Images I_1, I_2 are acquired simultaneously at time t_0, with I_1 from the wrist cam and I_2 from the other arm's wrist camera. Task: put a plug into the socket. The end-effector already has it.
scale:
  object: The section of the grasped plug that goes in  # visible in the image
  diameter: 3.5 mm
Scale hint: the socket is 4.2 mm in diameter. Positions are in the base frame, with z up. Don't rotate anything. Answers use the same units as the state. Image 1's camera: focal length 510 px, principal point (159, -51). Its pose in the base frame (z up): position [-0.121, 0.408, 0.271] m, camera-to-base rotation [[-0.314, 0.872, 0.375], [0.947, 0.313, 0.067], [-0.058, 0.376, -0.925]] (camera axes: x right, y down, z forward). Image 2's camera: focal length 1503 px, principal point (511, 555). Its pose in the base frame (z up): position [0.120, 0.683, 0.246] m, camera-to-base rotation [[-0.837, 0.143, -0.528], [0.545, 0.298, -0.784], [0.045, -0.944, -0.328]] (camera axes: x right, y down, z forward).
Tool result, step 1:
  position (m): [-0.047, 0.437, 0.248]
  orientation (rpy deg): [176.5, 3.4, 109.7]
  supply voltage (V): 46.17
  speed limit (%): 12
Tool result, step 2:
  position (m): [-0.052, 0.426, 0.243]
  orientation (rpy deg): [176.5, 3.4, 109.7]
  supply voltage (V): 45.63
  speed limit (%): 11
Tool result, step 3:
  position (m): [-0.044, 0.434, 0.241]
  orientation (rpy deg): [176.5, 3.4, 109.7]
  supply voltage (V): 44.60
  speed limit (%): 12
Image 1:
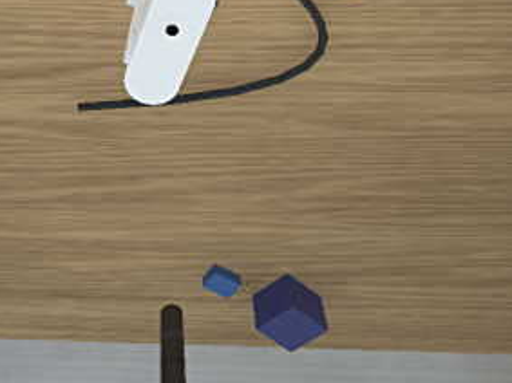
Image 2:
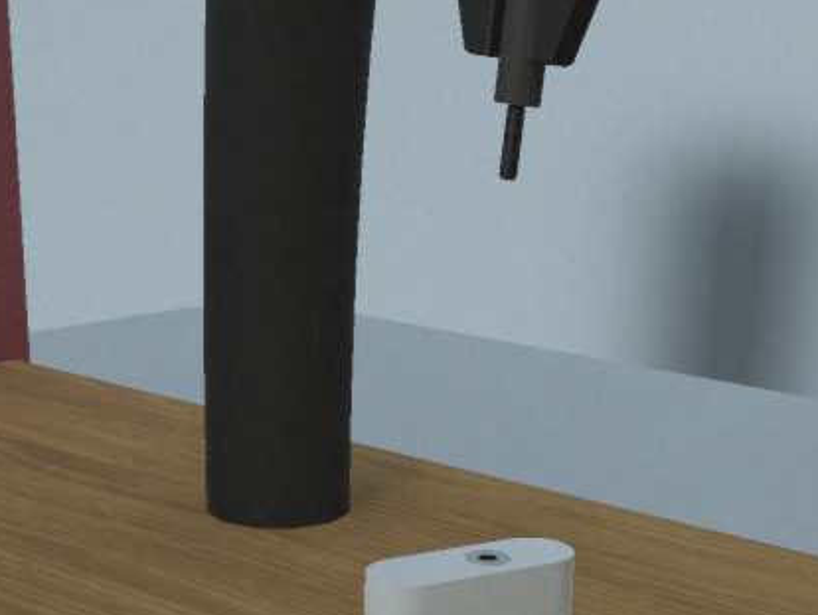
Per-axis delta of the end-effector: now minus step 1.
[0.003, -0.003, -0.007]
